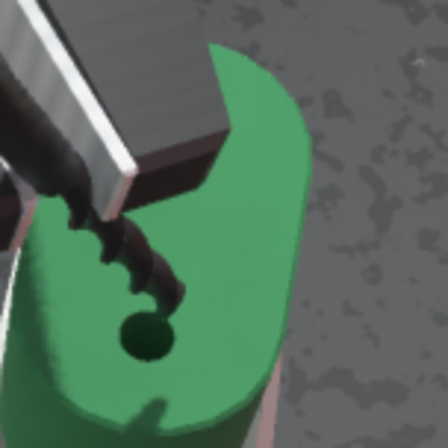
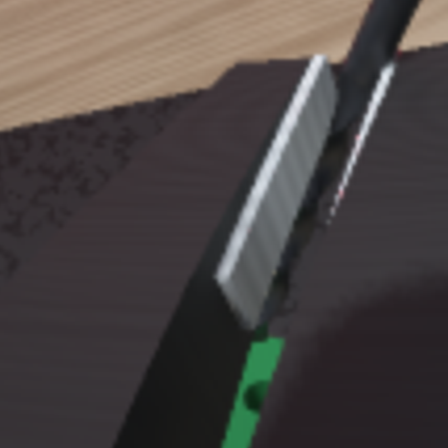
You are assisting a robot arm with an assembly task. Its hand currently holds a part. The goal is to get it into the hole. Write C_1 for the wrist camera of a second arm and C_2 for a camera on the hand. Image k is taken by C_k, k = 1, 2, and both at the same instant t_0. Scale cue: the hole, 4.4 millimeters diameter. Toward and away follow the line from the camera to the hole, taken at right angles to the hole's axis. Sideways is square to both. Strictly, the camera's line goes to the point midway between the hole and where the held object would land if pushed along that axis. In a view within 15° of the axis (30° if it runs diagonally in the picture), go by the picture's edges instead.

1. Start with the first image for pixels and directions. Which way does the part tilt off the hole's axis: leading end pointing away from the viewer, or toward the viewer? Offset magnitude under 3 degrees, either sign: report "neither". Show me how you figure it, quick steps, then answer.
Leading end at (170, 301)
30 mm back along its center line: (70, 188)
If it were straight, that would be at (235, 74)
The difference has a component of 132.0 px toward the viewer
At about 14.23 px/mm, that's 132.0 / 14.23 = 9.3 mm
Its rear end leans asin(9.3 / 30) = 18° that way, so its leading end points away from the viewer
Answer: Away
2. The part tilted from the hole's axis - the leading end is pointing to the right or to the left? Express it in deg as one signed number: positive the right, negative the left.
15
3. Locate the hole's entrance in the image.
(146, 336)
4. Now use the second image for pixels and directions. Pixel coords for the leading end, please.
(251, 336)
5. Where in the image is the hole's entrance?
(262, 396)
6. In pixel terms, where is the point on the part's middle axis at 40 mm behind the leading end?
(389, 13)
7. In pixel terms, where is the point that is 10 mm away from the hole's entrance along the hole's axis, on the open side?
(245, 333)
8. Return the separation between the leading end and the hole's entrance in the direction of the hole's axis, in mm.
8.1 mm
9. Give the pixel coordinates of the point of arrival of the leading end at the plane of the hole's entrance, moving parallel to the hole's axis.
(264, 387)
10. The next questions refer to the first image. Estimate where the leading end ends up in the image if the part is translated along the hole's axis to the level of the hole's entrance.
(156, 349)
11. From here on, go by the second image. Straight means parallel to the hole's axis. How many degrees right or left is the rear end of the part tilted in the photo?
22° right.
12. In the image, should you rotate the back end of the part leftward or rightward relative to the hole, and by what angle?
Leftward, 22°
